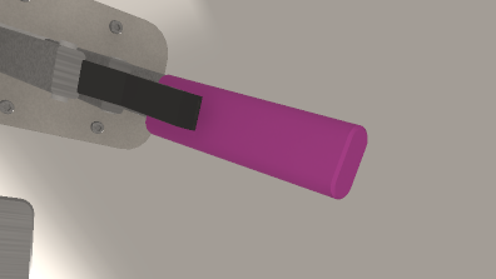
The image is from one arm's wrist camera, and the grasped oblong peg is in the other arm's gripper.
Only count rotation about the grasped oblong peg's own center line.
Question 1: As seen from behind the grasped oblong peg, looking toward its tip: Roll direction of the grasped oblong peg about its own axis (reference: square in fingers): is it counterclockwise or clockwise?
Counterclockwise

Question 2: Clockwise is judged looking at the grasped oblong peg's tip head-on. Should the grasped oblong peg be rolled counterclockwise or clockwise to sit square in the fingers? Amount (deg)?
Counterclockwise, 9 degrees

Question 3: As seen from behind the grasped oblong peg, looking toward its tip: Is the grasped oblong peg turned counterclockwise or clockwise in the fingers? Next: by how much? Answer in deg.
Counterclockwise, 9 degrees
